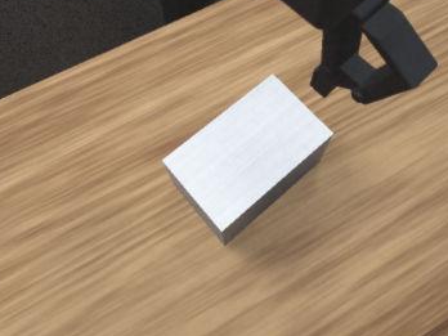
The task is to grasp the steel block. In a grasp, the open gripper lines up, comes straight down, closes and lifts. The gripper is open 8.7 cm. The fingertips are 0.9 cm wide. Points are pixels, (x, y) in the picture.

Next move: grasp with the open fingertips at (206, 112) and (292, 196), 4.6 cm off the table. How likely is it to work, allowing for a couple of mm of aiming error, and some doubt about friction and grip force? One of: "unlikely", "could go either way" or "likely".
could go either way
